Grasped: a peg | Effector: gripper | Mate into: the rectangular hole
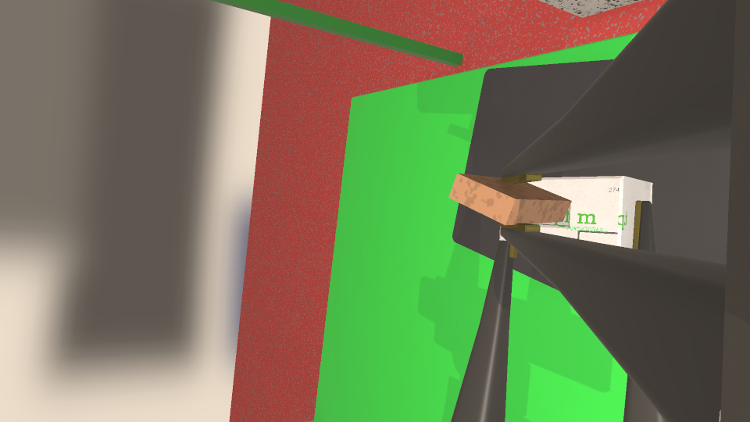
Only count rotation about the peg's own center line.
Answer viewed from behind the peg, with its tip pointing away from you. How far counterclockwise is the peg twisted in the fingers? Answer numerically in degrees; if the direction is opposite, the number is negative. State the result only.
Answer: -22
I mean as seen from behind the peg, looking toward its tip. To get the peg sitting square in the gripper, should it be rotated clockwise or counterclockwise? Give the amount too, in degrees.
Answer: 22° counterclockwise
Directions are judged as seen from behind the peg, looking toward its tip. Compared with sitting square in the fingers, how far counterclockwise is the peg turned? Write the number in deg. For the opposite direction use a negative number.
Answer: -22
